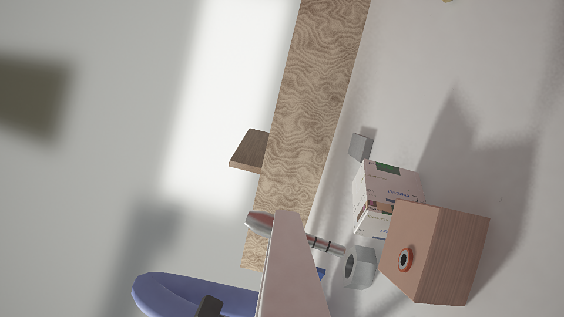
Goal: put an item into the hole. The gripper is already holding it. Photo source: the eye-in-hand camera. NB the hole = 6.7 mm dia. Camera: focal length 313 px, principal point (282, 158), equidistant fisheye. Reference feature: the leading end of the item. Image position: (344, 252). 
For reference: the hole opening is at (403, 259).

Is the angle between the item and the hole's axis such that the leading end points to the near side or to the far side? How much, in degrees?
near side, 5.1°
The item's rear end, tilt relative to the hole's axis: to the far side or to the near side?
far side
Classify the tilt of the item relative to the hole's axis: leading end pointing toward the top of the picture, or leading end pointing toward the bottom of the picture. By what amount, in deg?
down, 7.6°
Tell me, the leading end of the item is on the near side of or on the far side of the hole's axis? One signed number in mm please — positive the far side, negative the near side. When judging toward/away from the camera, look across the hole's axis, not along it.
+8.1
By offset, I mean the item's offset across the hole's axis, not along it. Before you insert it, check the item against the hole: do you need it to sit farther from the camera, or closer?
Closer
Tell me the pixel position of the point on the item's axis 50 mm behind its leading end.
(255, 220)
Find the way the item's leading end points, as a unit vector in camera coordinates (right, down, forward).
[0.94, 0.34, -0.10]
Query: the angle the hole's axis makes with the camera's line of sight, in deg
63.1°
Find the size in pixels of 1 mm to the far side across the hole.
0.8
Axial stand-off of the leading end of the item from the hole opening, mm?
31.3 mm
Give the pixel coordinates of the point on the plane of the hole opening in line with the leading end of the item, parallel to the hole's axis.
(396, 261)
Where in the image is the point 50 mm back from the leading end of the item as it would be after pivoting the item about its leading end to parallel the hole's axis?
(251, 232)
